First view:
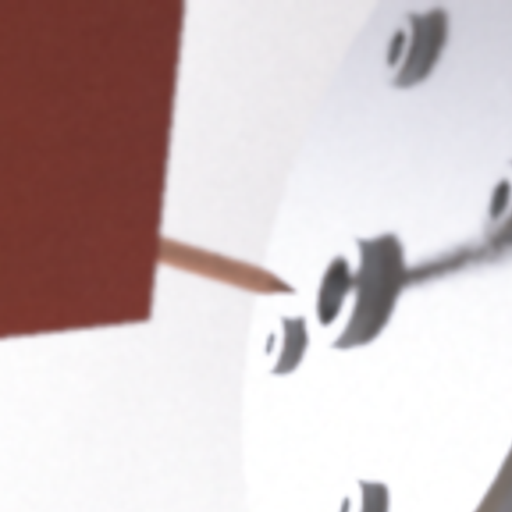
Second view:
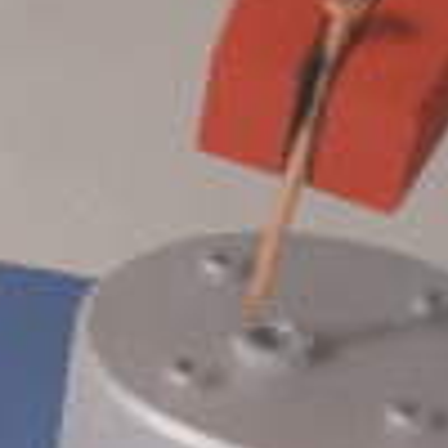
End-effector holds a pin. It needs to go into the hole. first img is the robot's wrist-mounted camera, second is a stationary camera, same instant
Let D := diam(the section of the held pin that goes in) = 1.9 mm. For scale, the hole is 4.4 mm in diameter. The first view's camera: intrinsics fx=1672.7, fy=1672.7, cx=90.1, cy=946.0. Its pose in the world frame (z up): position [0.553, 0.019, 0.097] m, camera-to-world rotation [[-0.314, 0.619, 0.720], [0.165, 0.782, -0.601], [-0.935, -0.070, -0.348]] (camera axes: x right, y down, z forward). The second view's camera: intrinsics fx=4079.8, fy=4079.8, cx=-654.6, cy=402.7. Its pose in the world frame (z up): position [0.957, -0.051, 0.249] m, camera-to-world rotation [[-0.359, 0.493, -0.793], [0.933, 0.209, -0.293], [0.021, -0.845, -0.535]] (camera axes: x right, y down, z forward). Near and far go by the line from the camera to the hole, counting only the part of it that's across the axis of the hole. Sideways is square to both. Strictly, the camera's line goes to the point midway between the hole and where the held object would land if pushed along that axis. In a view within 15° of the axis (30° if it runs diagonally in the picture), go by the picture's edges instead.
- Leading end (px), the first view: (298, 292)
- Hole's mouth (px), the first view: (332, 291)
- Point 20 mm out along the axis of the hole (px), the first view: (66, 228)
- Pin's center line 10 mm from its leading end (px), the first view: (181, 256)
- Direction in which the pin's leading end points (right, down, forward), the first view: [0.87, 0.06, 0.49]
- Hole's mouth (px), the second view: (274, 335)
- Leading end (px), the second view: (247, 328)
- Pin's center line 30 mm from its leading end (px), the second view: (333, 48)
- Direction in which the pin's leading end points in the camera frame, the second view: [-0.17, 0.87, 0.46]
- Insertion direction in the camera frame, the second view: [-0.02, 0.84, 0.53]
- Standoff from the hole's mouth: 1.2 mm
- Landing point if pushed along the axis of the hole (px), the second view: (245, 339)
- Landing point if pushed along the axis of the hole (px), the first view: (313, 296)
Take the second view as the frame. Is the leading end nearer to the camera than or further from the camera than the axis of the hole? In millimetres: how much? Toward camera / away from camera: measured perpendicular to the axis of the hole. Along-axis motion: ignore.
Nearer, 1.6 mm
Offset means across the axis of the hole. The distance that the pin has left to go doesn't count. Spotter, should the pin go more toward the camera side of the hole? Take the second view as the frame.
No
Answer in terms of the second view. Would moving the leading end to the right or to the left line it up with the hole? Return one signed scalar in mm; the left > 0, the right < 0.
-2.6
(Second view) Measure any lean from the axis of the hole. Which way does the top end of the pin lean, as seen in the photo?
Right
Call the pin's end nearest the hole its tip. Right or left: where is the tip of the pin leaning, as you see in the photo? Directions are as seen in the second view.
left
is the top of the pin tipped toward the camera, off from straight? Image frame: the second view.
no
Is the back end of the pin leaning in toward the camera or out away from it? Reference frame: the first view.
toward
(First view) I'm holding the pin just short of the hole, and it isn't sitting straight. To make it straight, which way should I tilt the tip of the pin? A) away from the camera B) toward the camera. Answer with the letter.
B
